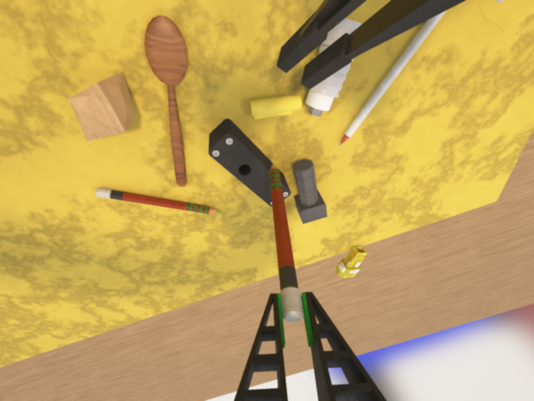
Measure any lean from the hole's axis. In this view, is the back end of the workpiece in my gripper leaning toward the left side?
Yes
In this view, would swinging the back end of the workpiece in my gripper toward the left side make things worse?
Yes
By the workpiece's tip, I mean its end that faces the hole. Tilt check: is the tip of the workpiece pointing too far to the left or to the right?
right
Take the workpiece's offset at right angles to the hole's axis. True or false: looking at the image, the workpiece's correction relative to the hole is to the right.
False
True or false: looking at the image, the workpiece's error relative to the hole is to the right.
True
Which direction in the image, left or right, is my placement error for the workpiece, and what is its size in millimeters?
Right, 25 mm
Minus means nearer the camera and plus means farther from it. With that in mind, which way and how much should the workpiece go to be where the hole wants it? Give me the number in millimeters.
+8 mm
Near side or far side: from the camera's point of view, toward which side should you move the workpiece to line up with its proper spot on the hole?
Far side
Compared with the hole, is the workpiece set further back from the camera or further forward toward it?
Further forward
